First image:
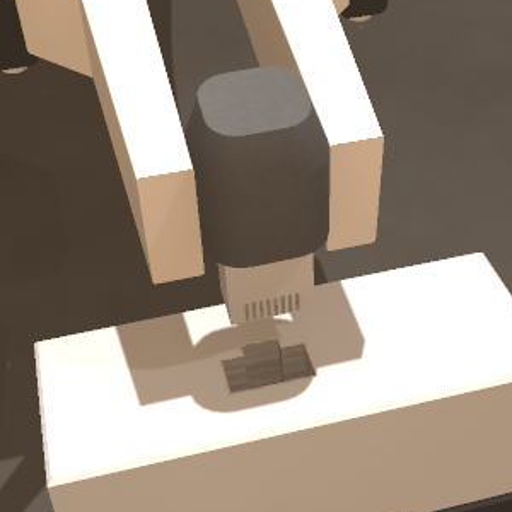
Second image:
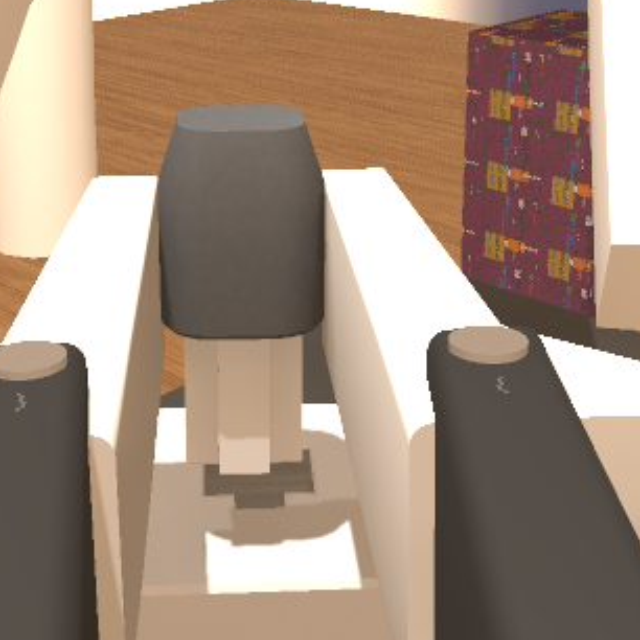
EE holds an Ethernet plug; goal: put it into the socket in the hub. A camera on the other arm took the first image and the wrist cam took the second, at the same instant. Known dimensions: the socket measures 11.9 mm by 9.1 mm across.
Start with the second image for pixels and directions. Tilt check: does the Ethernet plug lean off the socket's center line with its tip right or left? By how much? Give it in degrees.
0°
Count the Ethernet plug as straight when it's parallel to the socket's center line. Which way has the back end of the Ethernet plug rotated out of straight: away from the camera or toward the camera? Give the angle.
Away from the camera, 12°
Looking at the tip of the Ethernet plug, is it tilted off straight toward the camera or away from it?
Toward
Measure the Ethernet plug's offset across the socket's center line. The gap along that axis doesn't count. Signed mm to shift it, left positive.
-1.5 mm
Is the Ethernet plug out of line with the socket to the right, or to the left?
left
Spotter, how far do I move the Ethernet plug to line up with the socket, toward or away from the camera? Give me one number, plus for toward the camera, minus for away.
-5.3 mm
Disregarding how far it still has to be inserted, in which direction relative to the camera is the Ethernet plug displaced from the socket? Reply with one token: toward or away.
toward
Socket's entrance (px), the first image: [268, 368]
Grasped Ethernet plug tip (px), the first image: [267, 299]
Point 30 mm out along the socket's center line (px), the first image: [248, 184]
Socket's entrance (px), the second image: [257, 472]
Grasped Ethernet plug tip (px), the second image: [243, 448]
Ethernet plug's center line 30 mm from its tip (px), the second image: [240, 168]
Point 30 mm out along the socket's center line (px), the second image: [255, 234]
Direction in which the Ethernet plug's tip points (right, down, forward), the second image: [0.01, 0.97, 0.23]
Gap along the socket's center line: 7.7 mm
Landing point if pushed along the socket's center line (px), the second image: [243, 506]
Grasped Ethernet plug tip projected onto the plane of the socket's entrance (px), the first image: [271, 341]
